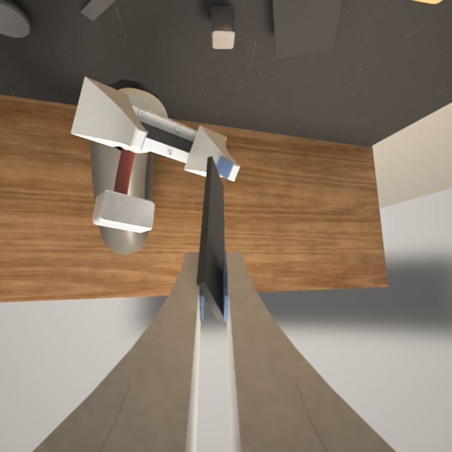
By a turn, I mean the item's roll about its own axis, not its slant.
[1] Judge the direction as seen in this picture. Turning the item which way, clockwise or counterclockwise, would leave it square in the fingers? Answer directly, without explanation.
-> Clockwise
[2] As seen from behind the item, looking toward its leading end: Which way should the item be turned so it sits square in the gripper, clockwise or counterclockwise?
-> Clockwise
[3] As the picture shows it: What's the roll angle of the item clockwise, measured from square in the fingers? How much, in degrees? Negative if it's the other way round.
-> -20
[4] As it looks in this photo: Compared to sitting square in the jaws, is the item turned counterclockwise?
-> Yes
